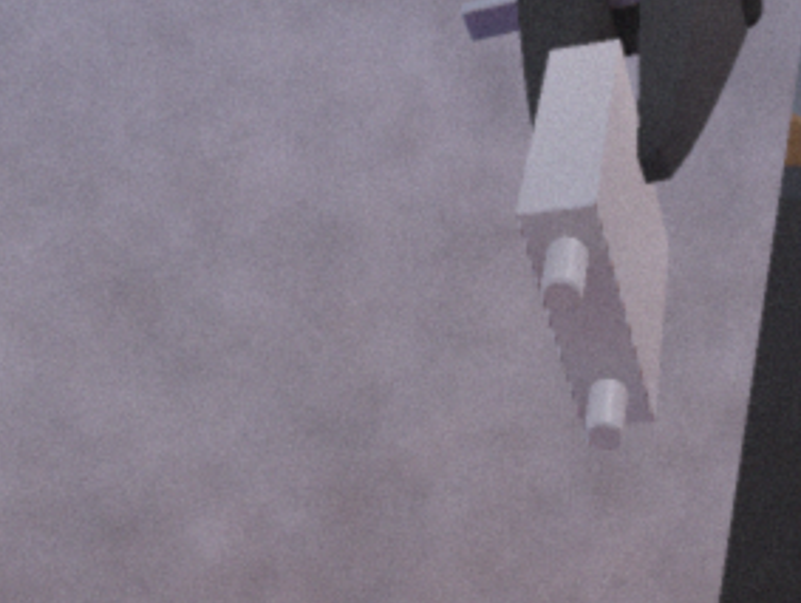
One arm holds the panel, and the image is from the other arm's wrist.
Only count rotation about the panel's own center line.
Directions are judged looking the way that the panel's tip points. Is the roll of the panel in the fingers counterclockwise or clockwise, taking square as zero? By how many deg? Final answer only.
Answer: counterclockwise, 4°

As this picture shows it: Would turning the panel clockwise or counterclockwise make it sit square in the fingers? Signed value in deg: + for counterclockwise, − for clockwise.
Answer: 4

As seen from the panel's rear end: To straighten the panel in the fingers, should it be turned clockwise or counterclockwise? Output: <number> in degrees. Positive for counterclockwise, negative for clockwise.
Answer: -4

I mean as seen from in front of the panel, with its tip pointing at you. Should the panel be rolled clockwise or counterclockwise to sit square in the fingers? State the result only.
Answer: counterclockwise
